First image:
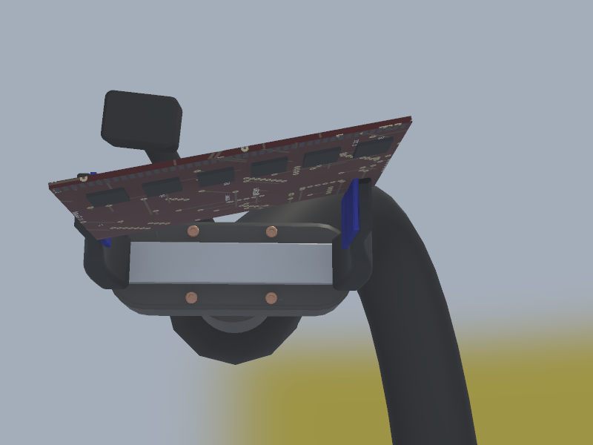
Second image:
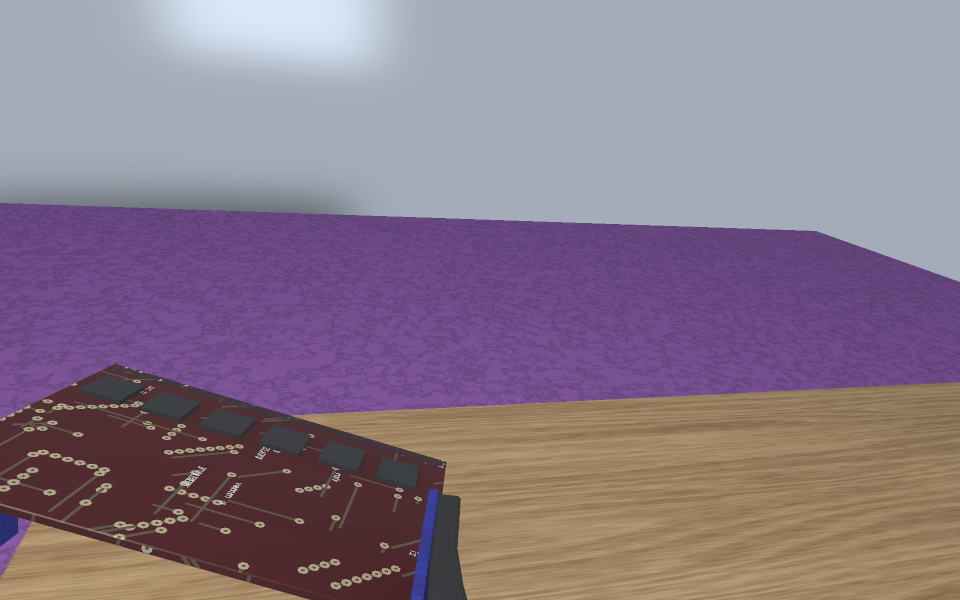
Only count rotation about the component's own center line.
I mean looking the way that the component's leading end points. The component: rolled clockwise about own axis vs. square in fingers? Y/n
yes
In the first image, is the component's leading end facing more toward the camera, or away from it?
toward
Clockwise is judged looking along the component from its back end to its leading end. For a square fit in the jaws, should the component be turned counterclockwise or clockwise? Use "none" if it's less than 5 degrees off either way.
counterclockwise
